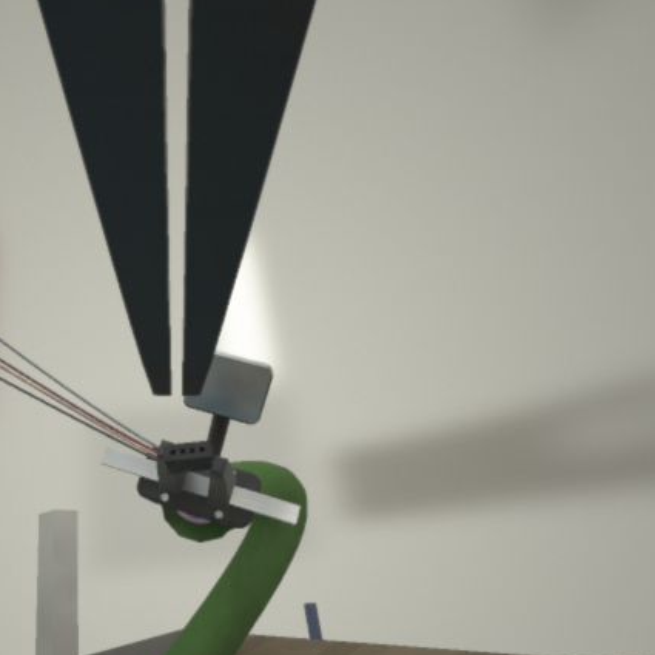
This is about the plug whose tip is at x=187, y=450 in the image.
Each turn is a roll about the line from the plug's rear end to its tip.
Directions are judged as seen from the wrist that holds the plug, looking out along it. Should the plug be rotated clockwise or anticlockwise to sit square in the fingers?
Anticlockwise

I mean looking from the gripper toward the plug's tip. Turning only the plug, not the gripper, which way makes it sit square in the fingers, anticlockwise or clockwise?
Anticlockwise

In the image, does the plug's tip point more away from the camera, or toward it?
Toward
